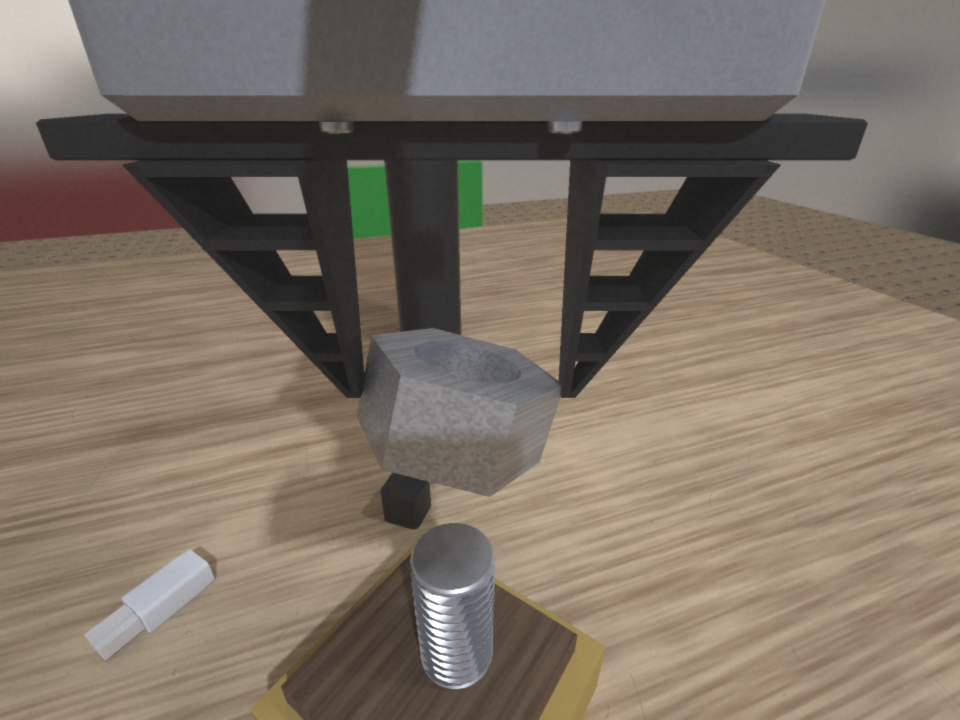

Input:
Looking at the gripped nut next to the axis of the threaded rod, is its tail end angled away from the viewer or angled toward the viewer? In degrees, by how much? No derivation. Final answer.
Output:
Away, 11°
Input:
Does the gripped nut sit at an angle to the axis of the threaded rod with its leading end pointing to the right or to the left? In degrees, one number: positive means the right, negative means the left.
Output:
-15
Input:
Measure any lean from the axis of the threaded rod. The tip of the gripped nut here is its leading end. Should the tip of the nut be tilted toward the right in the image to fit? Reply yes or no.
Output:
yes
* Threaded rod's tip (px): (452, 554)
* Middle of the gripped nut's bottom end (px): (447, 440)
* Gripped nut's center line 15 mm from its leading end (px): (462, 382)
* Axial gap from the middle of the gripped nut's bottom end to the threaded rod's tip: 40 mm
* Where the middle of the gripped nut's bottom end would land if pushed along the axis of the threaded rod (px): (452, 554)
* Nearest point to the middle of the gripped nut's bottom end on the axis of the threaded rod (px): (447, 440)
